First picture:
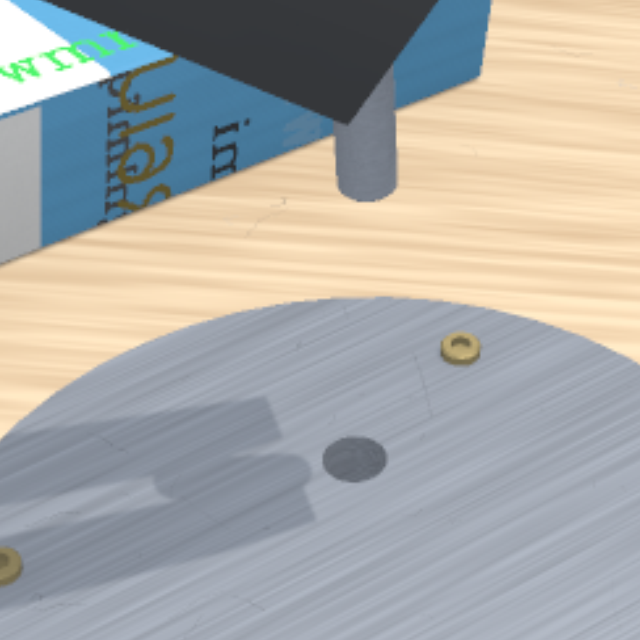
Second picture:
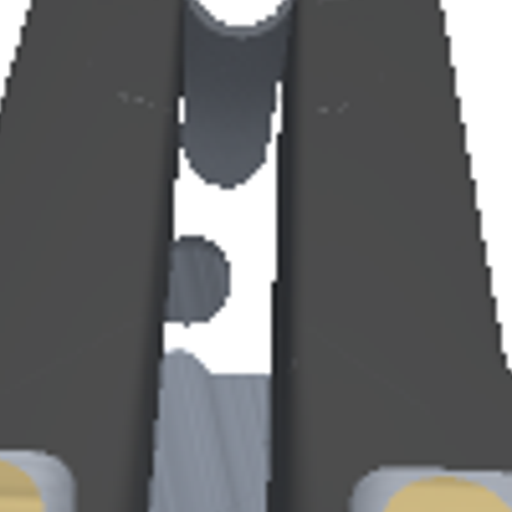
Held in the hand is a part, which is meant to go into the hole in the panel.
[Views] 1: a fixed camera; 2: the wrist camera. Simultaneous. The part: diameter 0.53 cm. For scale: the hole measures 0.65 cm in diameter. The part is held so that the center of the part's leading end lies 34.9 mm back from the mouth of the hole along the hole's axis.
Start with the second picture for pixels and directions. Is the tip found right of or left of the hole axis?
right
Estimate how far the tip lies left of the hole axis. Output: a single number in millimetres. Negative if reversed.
-2.1
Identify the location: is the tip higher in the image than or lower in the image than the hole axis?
higher
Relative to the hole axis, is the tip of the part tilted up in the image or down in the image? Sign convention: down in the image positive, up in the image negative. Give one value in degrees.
-1
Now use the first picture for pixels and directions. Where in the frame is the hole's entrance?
[354, 459]
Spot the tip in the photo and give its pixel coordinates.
[367, 186]
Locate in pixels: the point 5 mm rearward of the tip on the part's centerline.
[365, 140]
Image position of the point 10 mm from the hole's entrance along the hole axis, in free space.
[351, 385]
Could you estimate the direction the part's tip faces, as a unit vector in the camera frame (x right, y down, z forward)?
[0.03, 0.72, 0.69]
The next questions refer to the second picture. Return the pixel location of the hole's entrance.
[189, 280]
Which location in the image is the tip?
[226, 145]
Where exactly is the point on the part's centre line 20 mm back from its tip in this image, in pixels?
[233, 62]
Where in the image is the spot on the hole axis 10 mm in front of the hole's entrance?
[189, 252]
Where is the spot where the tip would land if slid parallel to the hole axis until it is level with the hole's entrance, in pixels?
[218, 259]
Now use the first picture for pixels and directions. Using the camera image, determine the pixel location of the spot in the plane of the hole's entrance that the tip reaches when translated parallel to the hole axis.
[375, 469]
